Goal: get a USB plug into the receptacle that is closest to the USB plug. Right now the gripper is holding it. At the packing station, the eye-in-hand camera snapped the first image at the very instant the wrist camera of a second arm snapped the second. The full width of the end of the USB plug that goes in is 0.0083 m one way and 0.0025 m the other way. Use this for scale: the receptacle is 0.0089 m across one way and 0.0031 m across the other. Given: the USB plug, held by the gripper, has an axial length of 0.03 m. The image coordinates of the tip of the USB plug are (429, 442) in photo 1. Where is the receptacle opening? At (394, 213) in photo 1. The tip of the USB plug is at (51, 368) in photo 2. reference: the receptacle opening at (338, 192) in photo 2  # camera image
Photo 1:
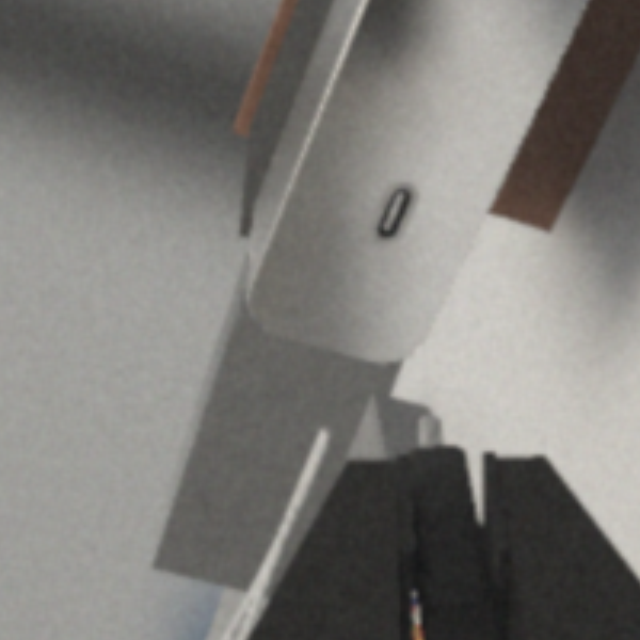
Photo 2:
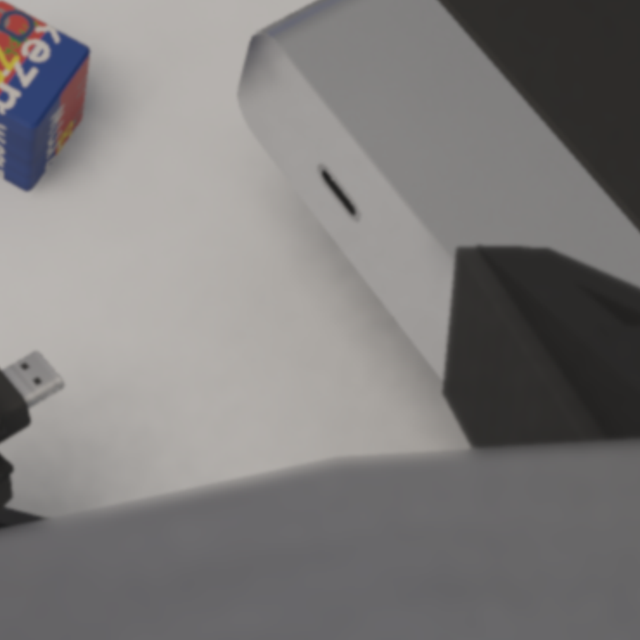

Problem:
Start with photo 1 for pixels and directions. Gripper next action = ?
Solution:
Turn the USB plug 22° clockwise, as seen from its back end. Shift the USB plug 0.8 mm to the left and 1.7 mm away from the viewer. Then guide it straight in.
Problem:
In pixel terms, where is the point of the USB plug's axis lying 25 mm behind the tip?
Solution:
(453, 602)
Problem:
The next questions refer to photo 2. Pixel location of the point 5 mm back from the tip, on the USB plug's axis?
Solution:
(23, 384)
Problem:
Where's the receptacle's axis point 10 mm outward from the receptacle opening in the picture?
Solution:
(287, 221)
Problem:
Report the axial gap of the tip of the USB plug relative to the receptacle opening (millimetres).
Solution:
55.3 mm
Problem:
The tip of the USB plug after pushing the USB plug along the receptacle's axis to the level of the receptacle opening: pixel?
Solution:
(346, 201)
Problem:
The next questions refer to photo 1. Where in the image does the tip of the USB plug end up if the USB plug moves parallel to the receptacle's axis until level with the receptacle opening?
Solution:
(398, 203)
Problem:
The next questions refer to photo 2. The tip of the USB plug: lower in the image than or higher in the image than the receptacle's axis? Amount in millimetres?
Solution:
Lower, 1.8 mm
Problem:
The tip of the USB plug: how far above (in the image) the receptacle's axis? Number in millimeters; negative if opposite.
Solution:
-1.8
